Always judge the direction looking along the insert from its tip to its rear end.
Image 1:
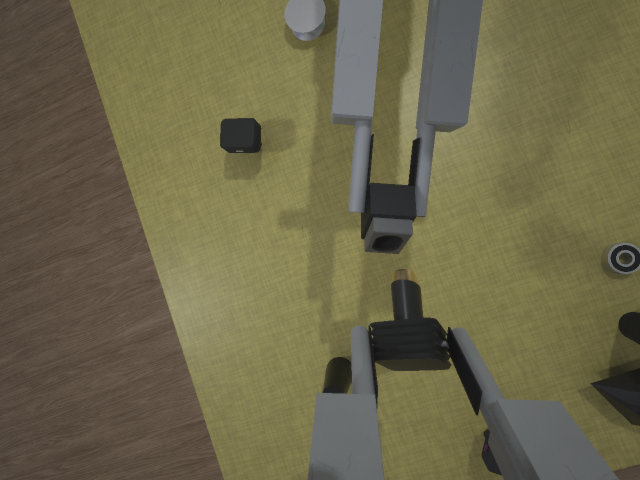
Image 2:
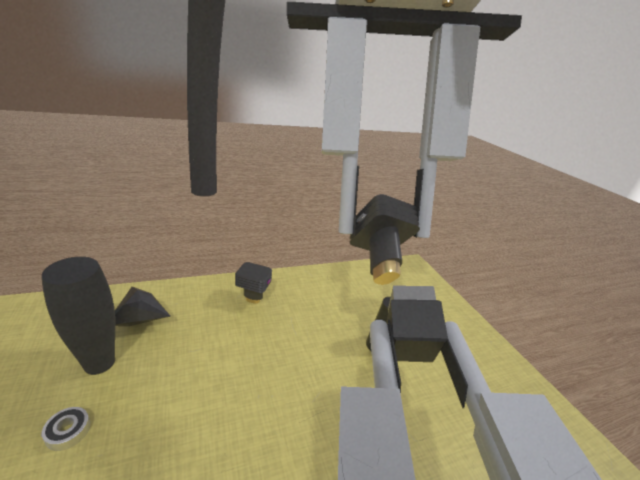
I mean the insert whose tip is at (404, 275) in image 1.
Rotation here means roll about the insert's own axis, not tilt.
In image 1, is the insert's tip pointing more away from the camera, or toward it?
Away
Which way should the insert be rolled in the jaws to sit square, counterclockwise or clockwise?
Counterclockwise
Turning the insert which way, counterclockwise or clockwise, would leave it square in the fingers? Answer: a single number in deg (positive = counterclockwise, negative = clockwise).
24
